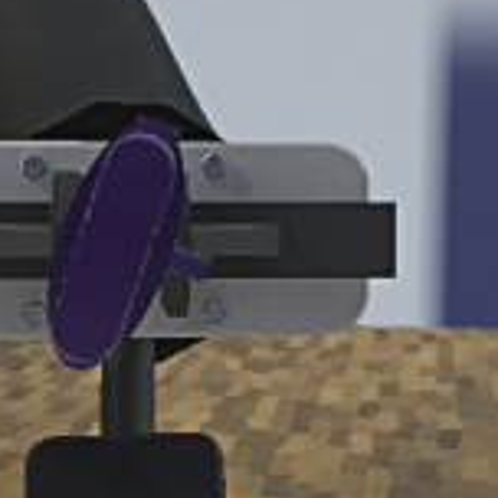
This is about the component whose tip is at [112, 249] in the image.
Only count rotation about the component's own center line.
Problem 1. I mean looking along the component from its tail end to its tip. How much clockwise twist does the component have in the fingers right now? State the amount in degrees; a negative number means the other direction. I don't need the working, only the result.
-19
